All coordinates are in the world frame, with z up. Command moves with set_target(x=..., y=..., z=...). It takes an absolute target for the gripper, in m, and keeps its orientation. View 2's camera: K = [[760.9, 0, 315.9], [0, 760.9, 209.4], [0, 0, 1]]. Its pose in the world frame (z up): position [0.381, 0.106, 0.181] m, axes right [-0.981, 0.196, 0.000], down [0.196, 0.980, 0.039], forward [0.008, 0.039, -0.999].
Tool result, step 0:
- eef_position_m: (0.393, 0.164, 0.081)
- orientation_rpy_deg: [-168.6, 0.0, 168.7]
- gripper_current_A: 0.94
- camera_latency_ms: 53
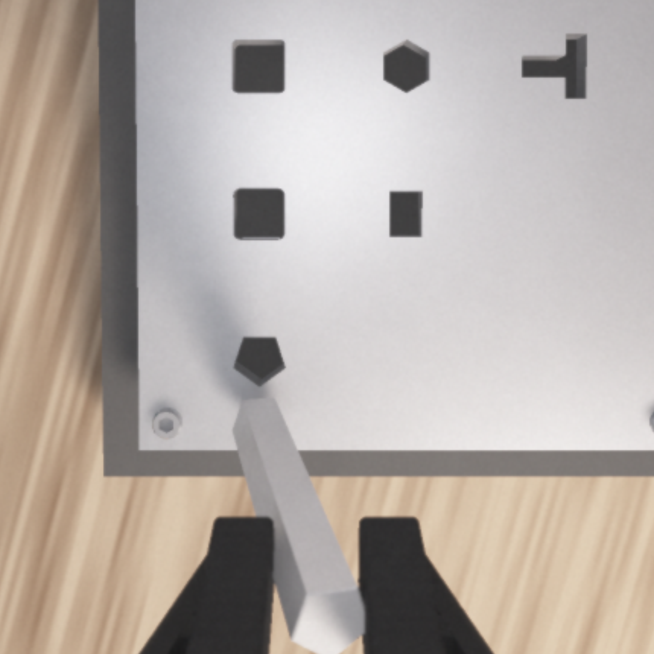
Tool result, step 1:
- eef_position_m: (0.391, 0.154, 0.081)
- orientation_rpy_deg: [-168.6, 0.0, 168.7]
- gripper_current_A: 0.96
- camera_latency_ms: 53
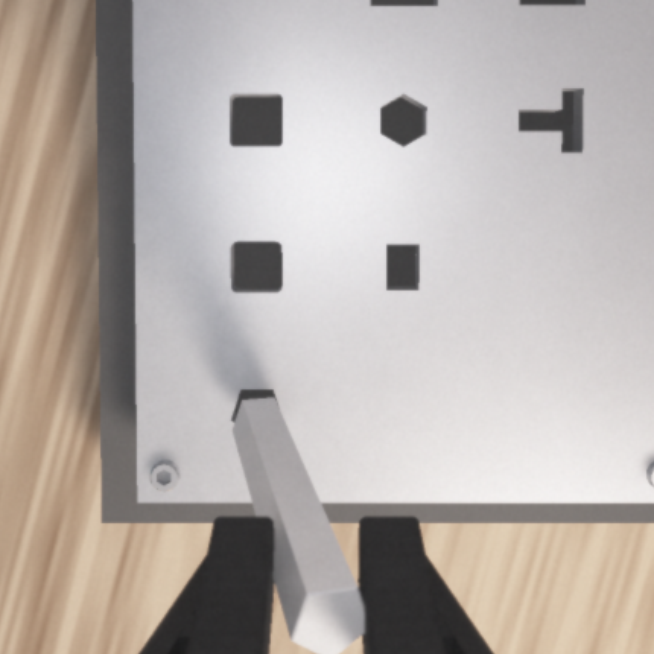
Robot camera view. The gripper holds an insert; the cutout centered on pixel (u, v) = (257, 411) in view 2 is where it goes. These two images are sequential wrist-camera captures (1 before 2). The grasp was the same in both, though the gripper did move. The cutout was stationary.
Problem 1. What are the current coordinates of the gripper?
(0.391, 0.154, 0.081)
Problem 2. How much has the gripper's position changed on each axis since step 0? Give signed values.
(-0.002, -0.010, 0.000)
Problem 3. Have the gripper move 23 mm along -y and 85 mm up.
set_target(x=0.391, y=0.131, z=0.166)
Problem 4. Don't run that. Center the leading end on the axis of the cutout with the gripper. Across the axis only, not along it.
set_target(x=0.392, y=0.154, z=0.081)
